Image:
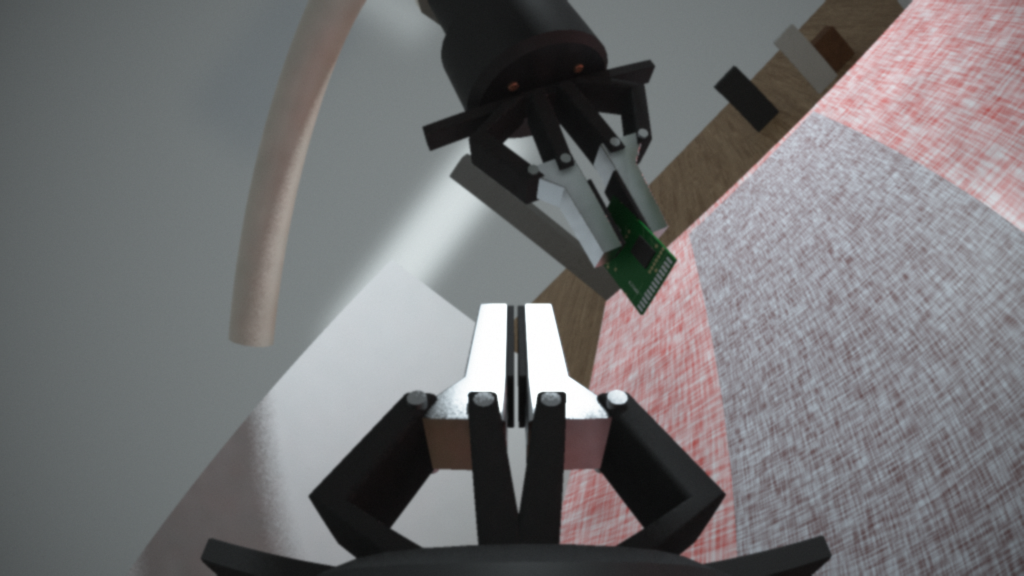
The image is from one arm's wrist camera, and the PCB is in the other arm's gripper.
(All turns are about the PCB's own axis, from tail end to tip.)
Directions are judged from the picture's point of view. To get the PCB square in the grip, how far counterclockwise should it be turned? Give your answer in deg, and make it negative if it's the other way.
32
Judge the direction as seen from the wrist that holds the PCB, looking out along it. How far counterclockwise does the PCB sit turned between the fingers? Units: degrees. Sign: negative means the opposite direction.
32
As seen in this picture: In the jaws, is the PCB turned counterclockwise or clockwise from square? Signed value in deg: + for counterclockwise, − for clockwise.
-32
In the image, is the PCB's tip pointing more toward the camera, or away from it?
Toward
